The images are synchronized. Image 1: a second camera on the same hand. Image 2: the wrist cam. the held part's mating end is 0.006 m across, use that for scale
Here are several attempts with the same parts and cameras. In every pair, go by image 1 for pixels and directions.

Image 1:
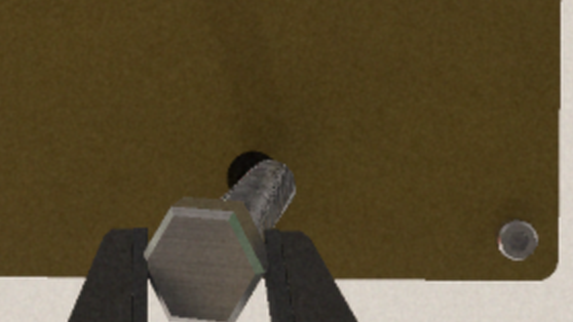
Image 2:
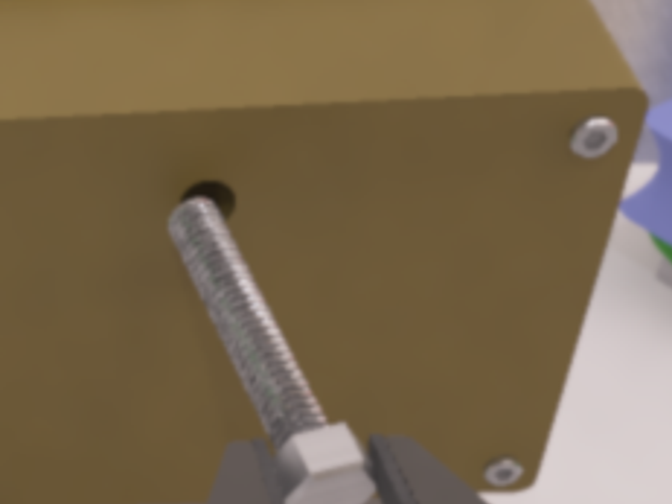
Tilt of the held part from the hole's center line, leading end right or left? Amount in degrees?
right, 12°
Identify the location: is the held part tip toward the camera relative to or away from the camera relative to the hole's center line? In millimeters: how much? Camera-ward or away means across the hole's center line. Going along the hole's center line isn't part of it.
away, 0.7 mm
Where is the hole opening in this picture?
[253, 177]

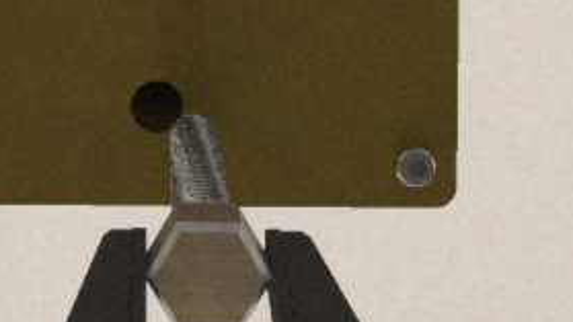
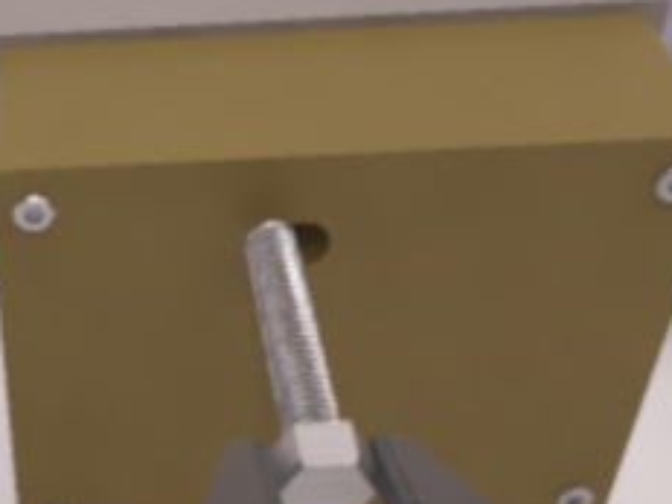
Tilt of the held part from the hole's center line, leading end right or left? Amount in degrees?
right, 1°
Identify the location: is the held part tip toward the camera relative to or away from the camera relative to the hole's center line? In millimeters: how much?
away, 3.4 mm
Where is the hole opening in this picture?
[156, 106]

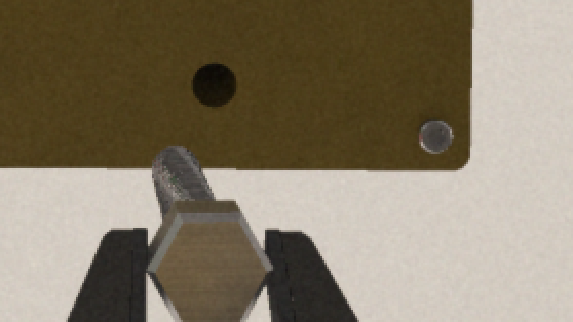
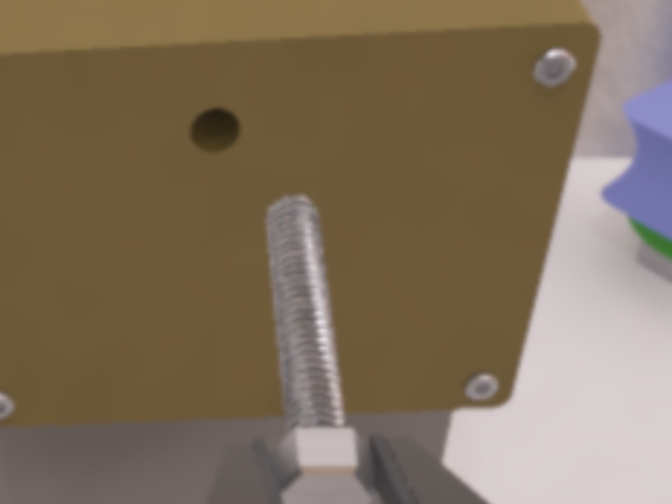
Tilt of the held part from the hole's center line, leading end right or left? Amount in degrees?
left, 4°
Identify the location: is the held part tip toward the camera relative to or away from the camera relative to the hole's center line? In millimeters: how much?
away, 2.6 mm
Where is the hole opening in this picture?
[214, 85]
